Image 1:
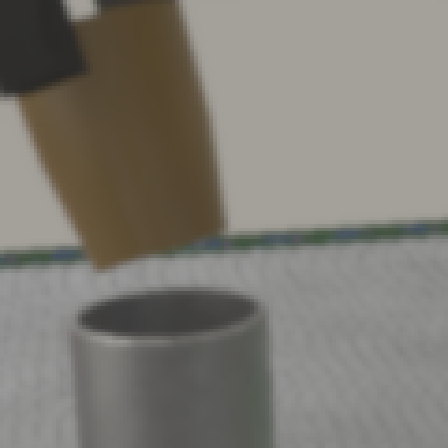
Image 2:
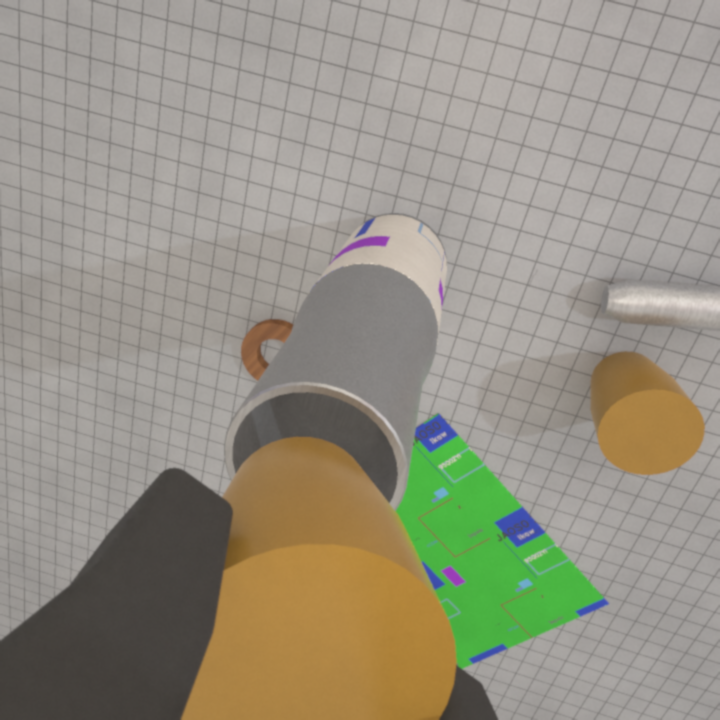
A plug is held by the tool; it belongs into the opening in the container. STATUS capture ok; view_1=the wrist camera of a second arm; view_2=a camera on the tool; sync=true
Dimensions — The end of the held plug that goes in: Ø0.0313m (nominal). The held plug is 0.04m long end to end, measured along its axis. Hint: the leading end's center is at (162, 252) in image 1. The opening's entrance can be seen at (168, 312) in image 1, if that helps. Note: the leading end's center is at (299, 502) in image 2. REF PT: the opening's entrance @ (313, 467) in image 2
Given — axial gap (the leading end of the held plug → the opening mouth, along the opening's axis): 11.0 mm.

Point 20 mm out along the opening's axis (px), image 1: (160, 202)
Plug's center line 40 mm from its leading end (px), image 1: (92, 34)
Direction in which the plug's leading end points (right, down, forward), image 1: [0.30, 0.95, 0.06]
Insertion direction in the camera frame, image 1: [0.04, 0.96, 0.27]
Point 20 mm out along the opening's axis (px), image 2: (284, 538)
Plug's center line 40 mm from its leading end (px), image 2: (310, 673)
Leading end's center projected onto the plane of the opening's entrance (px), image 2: (314, 466)
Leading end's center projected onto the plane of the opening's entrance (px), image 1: (166, 312)
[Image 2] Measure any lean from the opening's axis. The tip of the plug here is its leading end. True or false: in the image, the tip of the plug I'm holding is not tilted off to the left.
False
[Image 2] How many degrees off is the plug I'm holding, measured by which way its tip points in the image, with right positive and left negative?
-12°
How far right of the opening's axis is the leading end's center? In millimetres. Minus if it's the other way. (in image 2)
+0.1
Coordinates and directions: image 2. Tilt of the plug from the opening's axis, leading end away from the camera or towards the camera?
Away
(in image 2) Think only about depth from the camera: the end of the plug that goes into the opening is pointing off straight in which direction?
Away from the camera
